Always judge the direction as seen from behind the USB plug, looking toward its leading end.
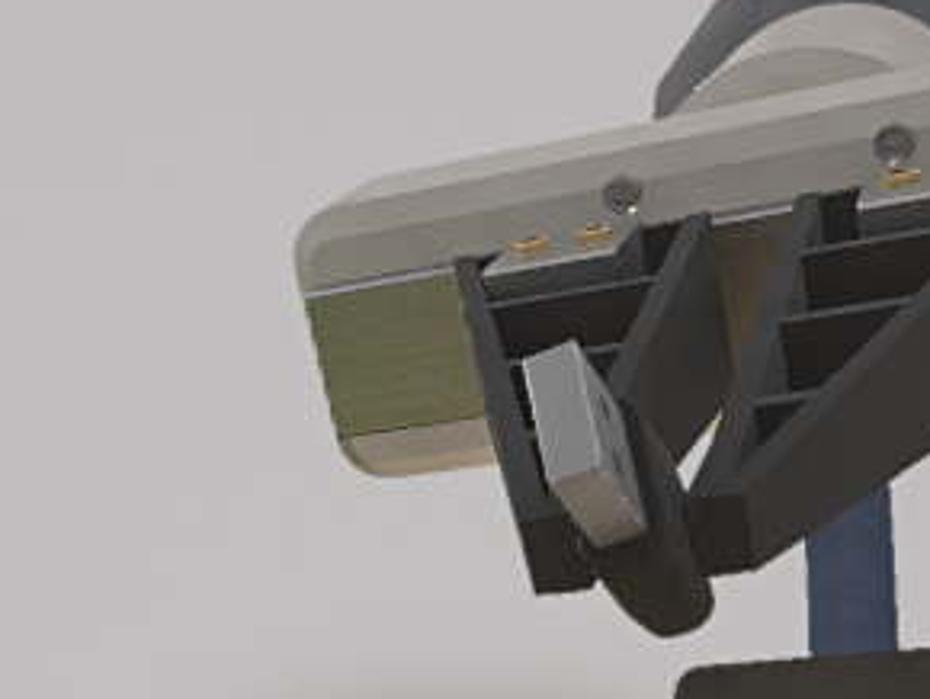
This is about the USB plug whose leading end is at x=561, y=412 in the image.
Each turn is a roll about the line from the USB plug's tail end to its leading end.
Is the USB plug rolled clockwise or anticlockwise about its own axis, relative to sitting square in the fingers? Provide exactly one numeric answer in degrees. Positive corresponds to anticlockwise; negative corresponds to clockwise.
-12
